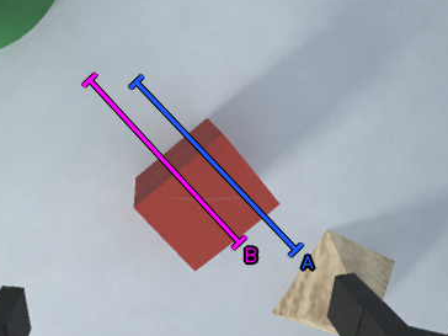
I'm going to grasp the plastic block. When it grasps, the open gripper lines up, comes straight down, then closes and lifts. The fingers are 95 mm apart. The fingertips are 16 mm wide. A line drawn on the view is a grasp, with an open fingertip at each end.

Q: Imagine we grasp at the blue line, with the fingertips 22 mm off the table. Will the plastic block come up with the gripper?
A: Yes
